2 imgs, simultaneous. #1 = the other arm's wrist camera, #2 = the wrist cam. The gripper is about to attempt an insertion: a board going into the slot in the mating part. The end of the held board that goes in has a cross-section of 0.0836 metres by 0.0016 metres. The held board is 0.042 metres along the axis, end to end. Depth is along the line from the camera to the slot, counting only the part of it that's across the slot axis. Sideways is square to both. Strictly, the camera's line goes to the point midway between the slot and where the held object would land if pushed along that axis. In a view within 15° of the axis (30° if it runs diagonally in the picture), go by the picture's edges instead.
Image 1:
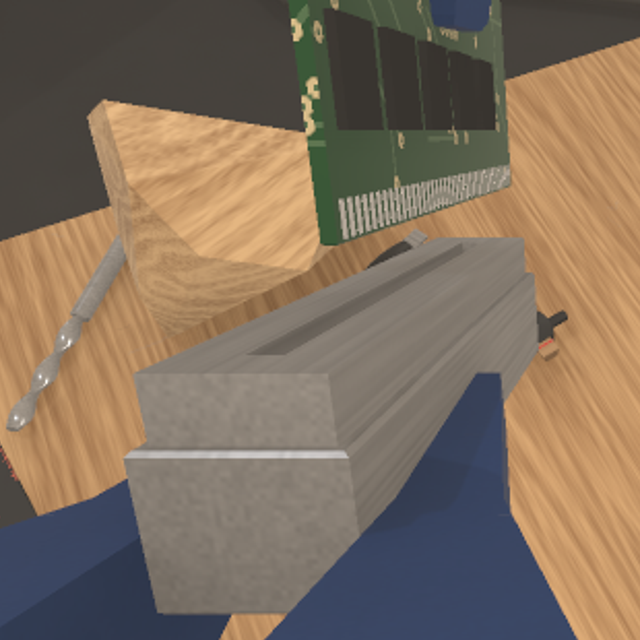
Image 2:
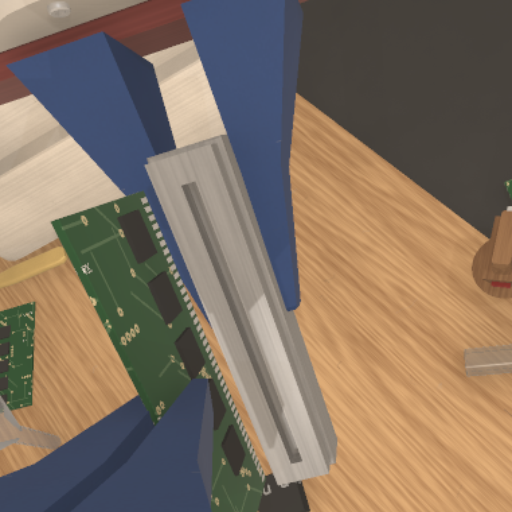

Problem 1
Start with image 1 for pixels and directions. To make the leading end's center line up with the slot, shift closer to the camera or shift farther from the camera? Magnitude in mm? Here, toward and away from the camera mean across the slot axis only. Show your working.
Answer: Image 1: leading end at [448, 206], slot at [403, 279]
Image 2: leading end at [209, 352], slot at [249, 339]
Let g be the gap along the axis, d the offset away from image 1's camera, and s the offset to the right in image 1
s ≈ 7.1 mm
In image 1 it looks 9.7 mm out along the axis: 0.99 g + 0.16 d = 9.7
In image 2 it looks -7.7 mm across the axis (right is positive): 0.87 d - 0.49 s = -7.7
Solving: g = 10.6 mm, d = -4.9 mm
So: farther, 4.9 mm
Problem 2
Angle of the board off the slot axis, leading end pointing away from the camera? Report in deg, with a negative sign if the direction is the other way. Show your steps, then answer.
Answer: If it were straight, the board would be seen about 85° from end-on
It's seen about 85° from end-on
Its rear end leans 85 - 85 = 0°
So: 0
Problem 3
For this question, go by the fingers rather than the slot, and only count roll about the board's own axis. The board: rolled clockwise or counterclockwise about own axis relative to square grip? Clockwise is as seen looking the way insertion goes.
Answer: counterclockwise
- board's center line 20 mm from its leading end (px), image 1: [435, 48]
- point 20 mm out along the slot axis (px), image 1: [388, 134]
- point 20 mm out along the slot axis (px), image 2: [235, 368]
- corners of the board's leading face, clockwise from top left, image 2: [141, 200], [147, 199], [264, 472], [259, 473]
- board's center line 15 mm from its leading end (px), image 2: [195, 375]
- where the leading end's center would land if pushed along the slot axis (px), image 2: [218, 338]
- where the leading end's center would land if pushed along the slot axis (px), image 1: [454, 282]
